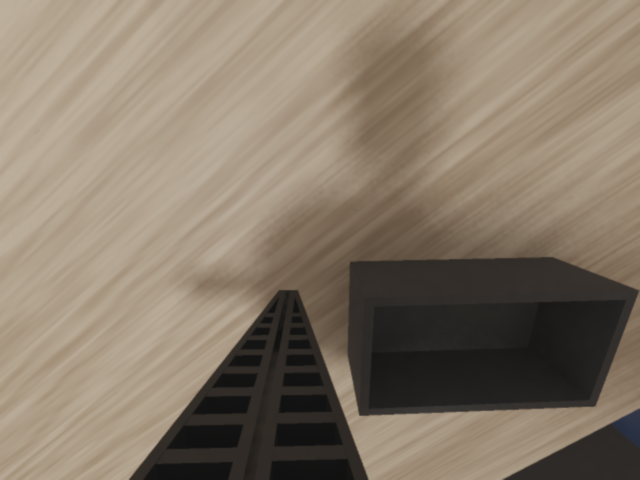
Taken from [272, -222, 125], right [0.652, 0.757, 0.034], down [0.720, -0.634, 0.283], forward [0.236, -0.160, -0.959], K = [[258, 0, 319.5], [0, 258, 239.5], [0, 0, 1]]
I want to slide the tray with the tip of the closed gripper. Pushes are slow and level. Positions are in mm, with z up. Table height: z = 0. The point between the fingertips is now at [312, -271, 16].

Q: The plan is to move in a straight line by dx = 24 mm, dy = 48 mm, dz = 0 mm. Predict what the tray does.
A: It slides, and turns clockwise by about 15° (seen from above).

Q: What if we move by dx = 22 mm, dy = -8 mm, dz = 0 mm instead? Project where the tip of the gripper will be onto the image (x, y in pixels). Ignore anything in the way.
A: [306, 340]
